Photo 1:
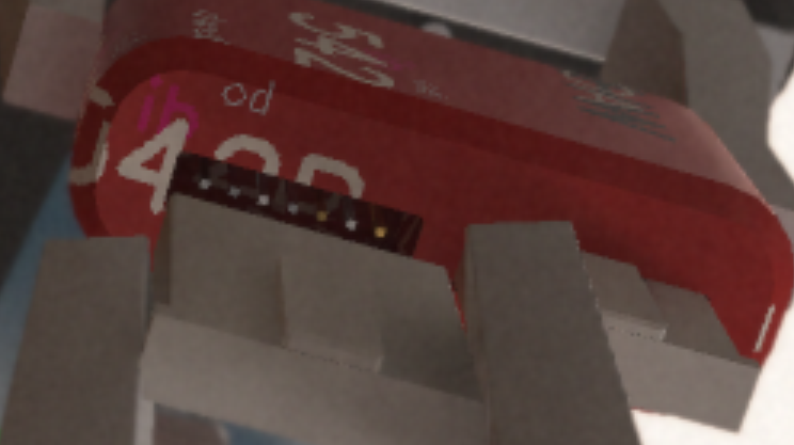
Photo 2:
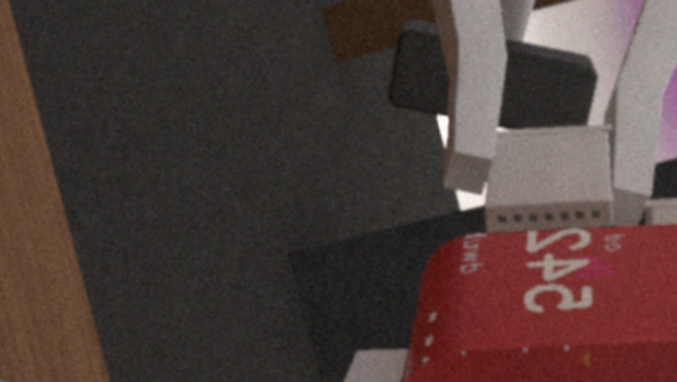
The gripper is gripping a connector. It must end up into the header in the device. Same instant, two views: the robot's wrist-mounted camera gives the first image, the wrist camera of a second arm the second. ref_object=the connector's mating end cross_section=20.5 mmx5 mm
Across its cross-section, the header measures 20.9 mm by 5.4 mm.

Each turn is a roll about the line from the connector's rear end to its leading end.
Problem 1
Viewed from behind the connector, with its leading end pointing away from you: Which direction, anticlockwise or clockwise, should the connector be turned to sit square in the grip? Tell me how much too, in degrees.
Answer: anticlockwise, 19°

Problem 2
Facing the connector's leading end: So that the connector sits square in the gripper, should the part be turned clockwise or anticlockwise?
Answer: clockwise
